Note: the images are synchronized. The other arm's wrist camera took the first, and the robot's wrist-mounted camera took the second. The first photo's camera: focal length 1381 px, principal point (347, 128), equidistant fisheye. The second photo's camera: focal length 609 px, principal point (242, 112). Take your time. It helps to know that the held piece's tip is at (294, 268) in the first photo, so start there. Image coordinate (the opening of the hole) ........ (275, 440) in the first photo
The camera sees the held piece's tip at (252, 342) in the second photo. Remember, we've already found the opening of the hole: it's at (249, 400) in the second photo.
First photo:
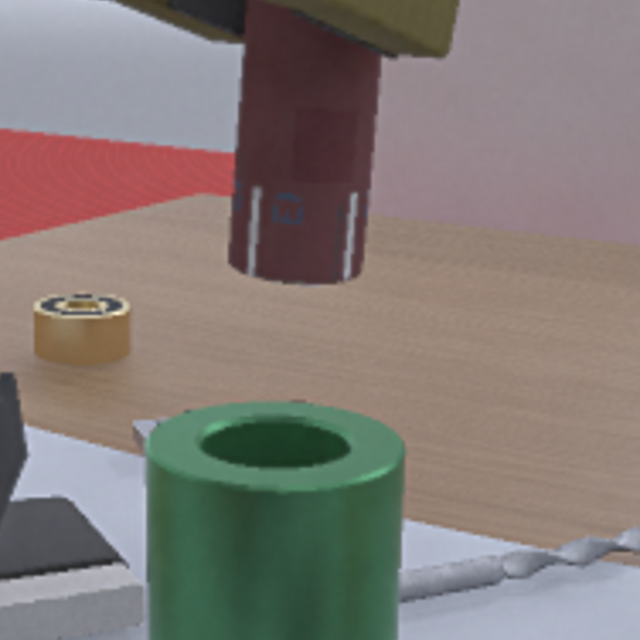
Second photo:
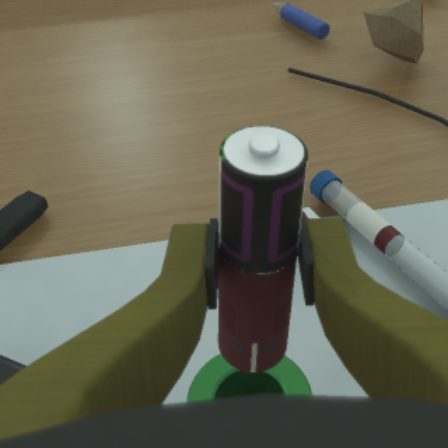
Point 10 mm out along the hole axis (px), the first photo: (277, 353)
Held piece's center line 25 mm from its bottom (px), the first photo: (314, 33)
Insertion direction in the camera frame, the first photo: [-0.03, 0.99, 0.12]
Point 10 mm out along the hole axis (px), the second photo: (247, 373)
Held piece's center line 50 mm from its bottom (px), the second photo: (263, 149)
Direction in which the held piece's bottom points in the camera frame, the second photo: [-0.03, 0.83, 0.56]
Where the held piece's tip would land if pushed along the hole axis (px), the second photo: (255, 396)
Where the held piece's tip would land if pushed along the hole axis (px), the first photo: (291, 441)
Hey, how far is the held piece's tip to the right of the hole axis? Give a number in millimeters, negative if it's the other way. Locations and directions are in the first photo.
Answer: 2
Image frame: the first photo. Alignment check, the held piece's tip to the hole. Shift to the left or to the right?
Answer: Left
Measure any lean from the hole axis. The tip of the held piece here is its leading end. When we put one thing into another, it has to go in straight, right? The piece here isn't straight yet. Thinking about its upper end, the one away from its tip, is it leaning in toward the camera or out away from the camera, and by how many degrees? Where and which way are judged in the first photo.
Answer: In toward the camera, 3 degrees.
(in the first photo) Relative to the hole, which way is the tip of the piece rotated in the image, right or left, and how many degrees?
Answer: Left, 3 degrees
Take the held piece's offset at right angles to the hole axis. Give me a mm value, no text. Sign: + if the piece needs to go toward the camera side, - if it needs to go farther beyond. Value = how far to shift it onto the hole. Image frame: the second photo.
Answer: 1
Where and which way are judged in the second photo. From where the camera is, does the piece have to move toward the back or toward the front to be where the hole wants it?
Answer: front
